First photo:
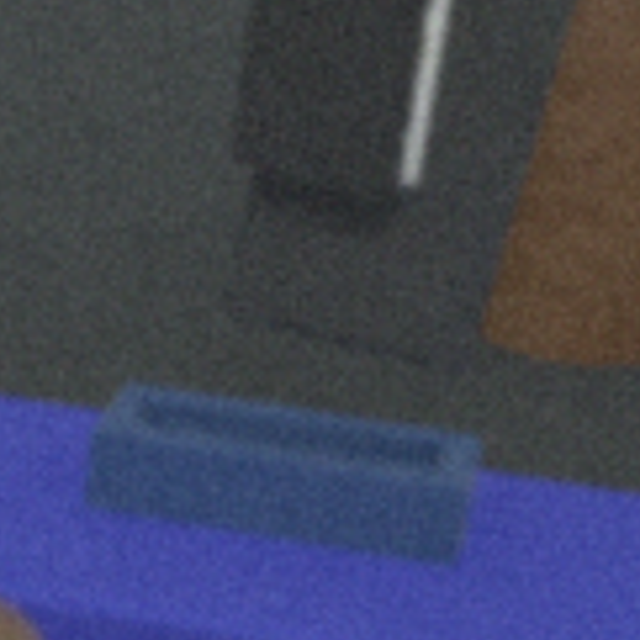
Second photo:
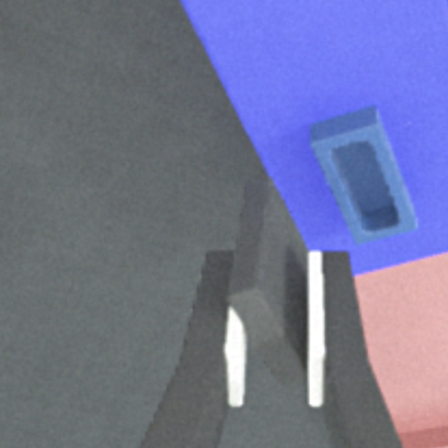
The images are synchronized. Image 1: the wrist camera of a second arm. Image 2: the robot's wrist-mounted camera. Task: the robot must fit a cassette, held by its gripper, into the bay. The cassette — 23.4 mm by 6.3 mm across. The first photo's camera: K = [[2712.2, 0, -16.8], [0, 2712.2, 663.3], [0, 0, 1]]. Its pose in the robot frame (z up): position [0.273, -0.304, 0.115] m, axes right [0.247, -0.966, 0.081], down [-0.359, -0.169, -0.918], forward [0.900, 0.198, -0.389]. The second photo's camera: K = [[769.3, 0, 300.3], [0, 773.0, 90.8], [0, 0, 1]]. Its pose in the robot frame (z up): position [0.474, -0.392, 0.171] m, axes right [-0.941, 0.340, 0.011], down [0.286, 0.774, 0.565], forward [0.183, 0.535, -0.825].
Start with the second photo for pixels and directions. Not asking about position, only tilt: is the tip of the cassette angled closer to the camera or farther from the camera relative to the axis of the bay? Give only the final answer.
farther
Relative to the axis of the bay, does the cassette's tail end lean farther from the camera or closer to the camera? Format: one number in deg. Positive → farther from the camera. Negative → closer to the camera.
-7
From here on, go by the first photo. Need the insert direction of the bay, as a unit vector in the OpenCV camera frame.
[-0.08, 0.92, 0.39]
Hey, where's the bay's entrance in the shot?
(290, 431)
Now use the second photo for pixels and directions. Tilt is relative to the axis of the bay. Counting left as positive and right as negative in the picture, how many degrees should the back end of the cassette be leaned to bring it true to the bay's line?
-2°
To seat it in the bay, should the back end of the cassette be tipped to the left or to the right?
right
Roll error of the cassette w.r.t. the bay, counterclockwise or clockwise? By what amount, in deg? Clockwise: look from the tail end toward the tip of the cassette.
counterclockwise, 3°
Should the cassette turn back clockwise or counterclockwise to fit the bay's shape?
clockwise
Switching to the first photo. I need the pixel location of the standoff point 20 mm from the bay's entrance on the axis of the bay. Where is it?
(320, 204)
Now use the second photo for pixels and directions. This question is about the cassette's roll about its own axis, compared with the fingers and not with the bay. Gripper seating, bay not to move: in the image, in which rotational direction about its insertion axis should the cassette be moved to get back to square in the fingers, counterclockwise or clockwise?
Clockwise
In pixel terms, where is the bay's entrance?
(366, 189)
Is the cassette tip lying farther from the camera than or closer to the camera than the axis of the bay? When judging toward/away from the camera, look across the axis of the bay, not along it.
farther
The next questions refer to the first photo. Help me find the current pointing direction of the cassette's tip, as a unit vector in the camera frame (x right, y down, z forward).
[-0.20, 0.89, 0.41]
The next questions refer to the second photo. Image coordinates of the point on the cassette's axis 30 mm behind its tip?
(270, 319)
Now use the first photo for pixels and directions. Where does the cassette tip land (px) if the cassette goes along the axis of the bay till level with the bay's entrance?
(338, 374)
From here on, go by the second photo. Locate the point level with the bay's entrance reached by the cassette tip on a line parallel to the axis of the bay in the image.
(279, 207)
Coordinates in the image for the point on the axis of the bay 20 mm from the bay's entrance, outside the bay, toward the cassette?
(374, 258)
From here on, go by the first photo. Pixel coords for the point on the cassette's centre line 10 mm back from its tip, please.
(371, 233)
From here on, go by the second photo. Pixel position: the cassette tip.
(279, 219)
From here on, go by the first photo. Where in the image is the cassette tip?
(343, 336)
